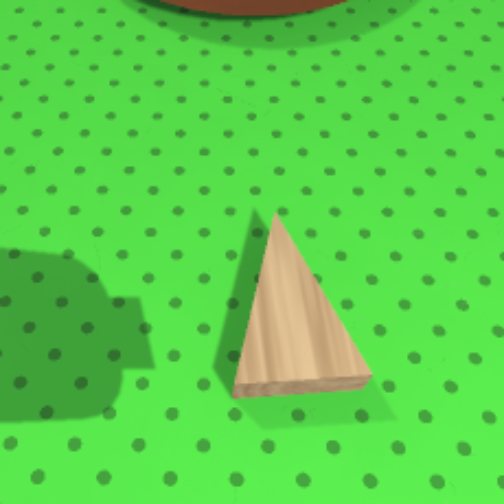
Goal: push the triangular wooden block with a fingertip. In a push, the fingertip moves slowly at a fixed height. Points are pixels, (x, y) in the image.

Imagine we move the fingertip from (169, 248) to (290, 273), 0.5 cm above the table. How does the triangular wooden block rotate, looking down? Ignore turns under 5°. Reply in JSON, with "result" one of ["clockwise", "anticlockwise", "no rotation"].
{"result": "clockwise"}
